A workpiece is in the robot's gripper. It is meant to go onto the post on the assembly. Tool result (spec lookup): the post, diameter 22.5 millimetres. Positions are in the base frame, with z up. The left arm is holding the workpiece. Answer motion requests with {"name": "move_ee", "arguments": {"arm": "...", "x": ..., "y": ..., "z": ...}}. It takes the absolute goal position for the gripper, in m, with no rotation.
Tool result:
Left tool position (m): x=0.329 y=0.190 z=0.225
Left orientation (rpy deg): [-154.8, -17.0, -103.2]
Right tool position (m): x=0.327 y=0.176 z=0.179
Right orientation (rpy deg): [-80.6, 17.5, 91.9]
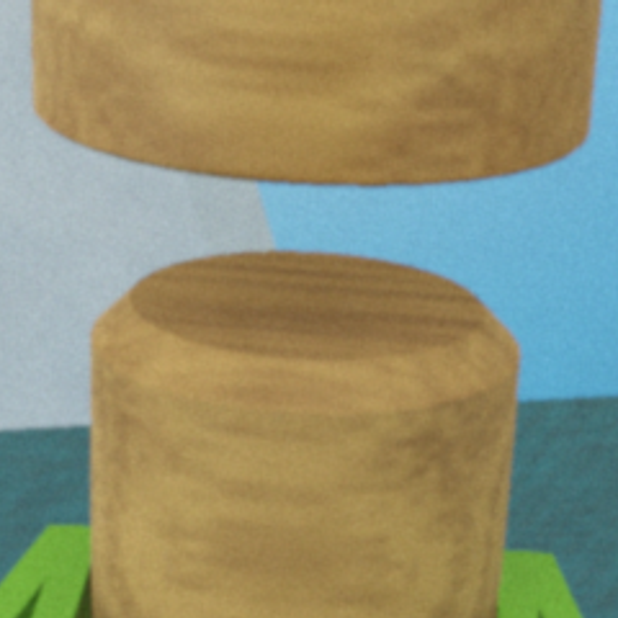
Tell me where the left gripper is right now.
x=0.329 y=0.190 z=0.225
